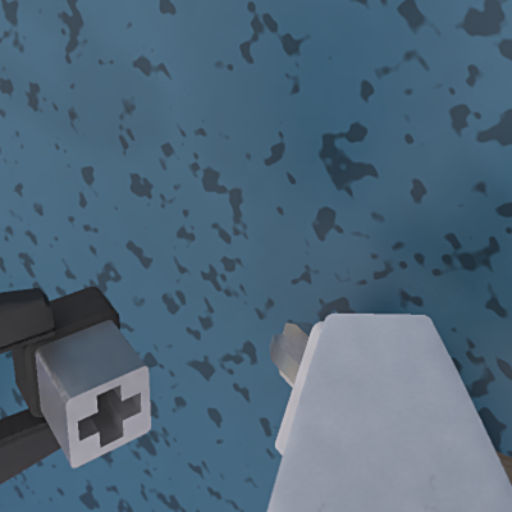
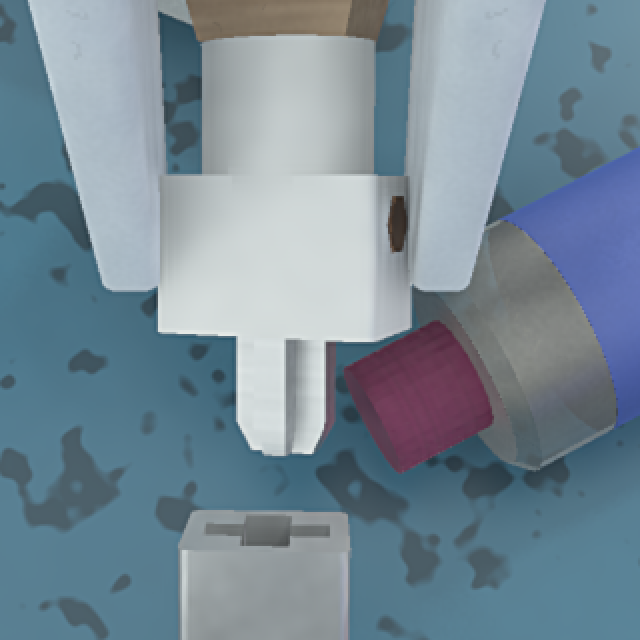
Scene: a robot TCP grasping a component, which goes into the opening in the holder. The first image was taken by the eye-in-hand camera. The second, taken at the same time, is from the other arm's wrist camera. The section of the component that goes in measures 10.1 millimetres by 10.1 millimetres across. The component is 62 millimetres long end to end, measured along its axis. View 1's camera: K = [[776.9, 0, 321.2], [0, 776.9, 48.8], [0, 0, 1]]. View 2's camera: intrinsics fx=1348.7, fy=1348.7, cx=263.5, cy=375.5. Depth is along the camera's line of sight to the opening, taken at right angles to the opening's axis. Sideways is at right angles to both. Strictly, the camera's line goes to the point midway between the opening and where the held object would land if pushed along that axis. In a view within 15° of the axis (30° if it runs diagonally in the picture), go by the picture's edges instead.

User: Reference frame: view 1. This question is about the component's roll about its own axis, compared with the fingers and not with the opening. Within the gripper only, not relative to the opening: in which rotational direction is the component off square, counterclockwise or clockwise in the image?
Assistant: Clockwise
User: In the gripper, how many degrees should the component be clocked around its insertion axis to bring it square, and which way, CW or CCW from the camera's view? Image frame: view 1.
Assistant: 20° CCW
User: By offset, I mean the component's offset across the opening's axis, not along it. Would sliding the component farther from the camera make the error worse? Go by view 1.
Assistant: Yes
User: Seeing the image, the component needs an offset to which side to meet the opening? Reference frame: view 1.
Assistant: The left
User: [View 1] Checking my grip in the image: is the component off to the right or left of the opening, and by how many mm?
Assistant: Right, 30 mm
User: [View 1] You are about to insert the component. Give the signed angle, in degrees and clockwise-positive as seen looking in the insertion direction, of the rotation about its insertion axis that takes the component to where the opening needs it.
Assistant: -19°
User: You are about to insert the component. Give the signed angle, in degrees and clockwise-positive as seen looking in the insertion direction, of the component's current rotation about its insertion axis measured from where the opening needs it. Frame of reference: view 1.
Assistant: +19°
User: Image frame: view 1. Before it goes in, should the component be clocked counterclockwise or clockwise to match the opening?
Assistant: counterclockwise
